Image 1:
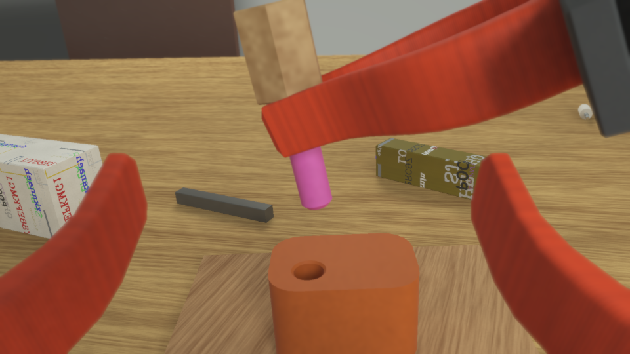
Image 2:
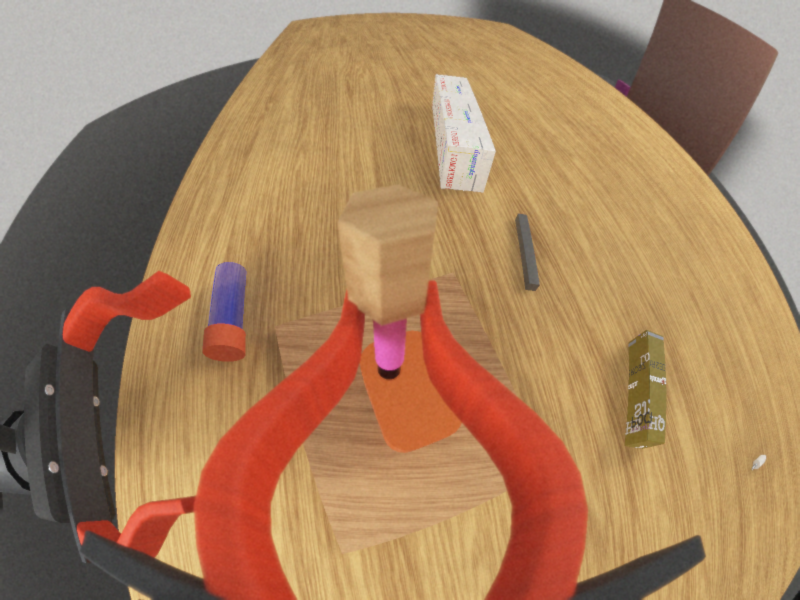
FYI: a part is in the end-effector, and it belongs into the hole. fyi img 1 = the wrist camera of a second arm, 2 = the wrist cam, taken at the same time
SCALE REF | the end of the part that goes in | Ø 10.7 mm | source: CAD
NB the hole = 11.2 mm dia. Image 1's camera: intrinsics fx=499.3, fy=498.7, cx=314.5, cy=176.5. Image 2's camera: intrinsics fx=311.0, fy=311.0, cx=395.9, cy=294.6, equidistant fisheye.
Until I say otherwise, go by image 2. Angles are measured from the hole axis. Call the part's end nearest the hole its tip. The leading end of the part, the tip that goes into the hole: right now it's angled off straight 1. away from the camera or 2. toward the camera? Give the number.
2
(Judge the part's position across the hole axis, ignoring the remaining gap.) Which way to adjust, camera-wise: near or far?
Far.
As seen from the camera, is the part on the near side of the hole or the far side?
near
